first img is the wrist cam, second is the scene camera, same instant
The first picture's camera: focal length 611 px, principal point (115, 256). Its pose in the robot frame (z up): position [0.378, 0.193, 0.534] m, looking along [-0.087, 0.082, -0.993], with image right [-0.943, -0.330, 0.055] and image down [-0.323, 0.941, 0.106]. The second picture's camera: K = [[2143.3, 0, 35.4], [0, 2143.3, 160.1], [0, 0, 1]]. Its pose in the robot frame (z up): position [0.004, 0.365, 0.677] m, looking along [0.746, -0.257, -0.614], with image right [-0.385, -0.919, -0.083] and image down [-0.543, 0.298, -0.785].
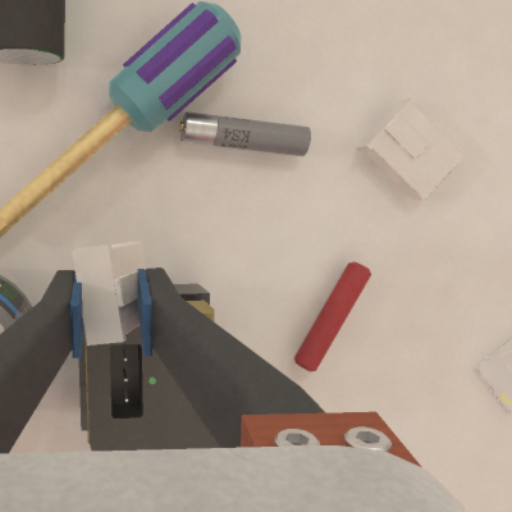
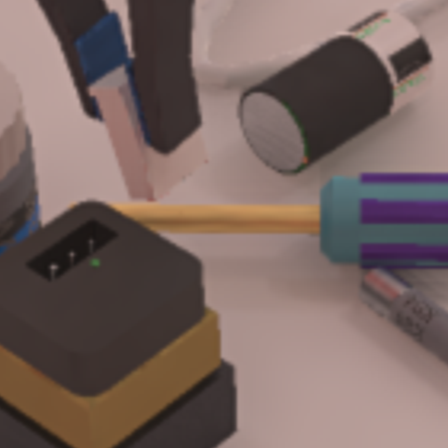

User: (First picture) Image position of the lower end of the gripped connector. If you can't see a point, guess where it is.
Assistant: (133, 280)
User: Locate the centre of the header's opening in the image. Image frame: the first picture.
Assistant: (126, 381)
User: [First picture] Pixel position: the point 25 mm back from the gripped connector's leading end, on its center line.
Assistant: (103, 293)
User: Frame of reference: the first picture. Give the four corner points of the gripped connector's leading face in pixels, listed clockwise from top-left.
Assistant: (112, 244), (142, 240), (154, 316), (124, 319)
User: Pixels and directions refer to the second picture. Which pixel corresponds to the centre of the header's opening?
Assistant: (72, 249)
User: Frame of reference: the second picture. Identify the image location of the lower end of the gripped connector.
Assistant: (170, 179)
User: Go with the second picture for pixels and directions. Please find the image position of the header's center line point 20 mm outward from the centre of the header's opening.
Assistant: (65, 180)
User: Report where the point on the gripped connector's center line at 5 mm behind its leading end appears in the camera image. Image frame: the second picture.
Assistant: (163, 160)
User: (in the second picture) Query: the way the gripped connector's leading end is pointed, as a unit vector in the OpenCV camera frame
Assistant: [0.31, 0.89, 0.34]
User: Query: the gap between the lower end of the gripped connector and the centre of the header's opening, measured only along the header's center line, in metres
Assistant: 0.0033 m
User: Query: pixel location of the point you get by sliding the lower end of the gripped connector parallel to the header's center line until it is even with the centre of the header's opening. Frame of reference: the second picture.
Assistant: (170, 190)
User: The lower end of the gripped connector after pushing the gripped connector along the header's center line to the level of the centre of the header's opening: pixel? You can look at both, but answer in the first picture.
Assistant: (132, 278)
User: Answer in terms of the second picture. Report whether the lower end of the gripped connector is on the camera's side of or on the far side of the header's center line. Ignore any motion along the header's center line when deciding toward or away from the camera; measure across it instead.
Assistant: far side
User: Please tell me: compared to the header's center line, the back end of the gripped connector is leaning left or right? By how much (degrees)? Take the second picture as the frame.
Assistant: left, 13°
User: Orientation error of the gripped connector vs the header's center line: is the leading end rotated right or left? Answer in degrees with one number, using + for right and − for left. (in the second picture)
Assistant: 13
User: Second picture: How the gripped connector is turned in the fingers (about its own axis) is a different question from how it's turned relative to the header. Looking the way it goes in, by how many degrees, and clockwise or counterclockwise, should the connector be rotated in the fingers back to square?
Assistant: It should be rotated 8° clockwise back to square.
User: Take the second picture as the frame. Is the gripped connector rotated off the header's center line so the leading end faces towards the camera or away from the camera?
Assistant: towards
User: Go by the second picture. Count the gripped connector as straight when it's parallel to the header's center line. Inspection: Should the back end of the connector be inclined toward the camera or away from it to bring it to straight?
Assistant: The back end should be inclined 17° toward the camera.
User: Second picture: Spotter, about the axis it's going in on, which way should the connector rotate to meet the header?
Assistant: Clockwise
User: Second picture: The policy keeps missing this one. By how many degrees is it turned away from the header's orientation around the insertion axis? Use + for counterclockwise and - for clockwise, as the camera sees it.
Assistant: 8°
